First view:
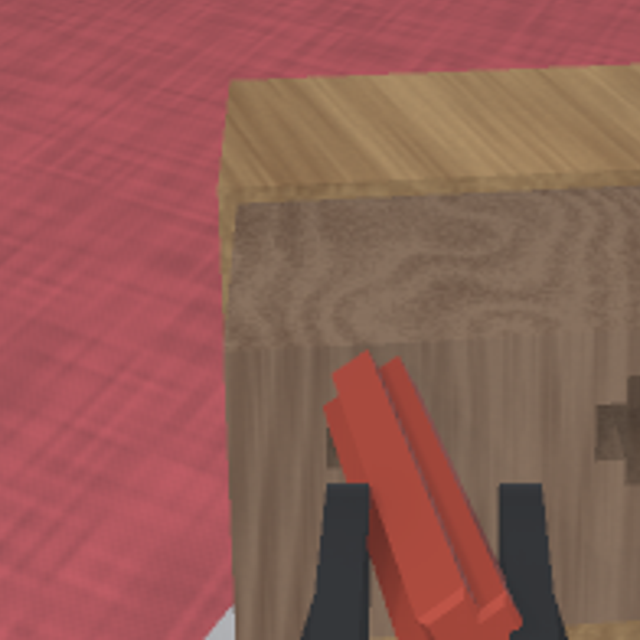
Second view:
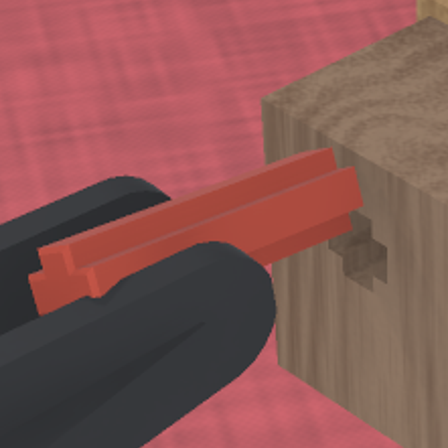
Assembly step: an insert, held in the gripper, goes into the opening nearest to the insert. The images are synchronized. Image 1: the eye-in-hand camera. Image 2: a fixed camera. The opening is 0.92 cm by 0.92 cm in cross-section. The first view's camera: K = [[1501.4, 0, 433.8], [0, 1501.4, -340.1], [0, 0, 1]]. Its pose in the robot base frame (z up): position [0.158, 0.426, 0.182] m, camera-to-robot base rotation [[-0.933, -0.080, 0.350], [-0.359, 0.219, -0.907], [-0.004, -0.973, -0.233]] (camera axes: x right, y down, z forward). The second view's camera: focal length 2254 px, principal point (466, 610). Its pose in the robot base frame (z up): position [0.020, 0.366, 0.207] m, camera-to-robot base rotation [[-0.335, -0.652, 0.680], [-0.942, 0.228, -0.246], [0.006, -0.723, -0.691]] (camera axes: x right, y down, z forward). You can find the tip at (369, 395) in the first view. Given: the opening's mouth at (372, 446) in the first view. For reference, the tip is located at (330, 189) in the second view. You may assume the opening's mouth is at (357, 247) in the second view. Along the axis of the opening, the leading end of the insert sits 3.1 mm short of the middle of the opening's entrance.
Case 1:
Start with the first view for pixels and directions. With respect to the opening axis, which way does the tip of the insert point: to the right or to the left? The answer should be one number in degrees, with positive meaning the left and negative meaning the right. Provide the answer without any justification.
9

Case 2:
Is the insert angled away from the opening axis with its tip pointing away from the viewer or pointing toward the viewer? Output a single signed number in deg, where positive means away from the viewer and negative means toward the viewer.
13

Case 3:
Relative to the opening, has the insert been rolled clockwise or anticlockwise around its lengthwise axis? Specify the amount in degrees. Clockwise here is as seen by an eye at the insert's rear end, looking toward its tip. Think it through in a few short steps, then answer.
Across its tip, its midline runs from (336, 418) to (402, 372)
Matched to the opening, that would run from (331, 401) to (407, 389)
So it's rolled about 27° anticlockwise
Final answer: anticlockwise, 27 degrees

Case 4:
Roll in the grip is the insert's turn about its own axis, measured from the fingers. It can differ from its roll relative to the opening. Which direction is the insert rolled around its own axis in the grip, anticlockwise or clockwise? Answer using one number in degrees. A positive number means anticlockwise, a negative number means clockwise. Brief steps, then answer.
Across its tip, its midline runs from (336, 418) to (402, 372)
Square in the fingers, that would run from (331, 399) to (407, 391)
So it's rolled about 29° anticlockwise
Final answer: 29

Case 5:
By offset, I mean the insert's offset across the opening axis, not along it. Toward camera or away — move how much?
8.5 mm away from the camera.

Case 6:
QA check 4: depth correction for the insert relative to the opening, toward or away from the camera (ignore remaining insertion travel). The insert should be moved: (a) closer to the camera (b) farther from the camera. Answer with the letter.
b
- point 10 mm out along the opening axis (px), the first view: (376, 525)
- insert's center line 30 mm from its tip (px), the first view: (441, 580)
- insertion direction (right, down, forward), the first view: [-0.07, -0.23, 0.97]
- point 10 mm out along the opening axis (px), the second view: (285, 286)
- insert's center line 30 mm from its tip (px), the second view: (130, 267)
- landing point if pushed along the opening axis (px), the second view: (352, 177)
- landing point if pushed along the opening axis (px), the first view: (368, 373)

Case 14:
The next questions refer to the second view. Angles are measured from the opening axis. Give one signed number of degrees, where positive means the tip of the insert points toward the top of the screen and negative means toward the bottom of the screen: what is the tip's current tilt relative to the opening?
-4

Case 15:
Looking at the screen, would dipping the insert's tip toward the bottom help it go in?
No
